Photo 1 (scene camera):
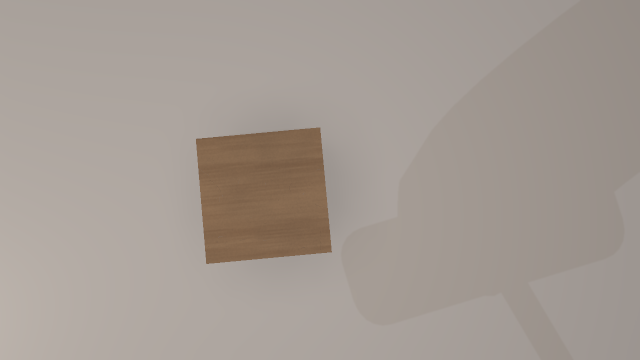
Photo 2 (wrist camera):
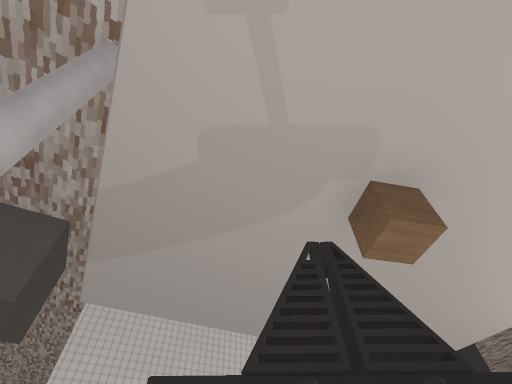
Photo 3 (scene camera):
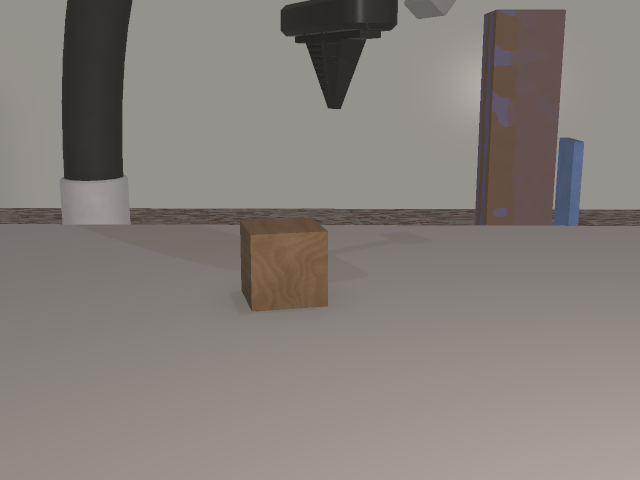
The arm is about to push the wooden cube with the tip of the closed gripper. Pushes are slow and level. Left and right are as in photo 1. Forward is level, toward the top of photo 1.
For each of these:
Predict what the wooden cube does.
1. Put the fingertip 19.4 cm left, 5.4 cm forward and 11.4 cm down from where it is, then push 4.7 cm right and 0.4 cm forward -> It slides along with almost no turn.
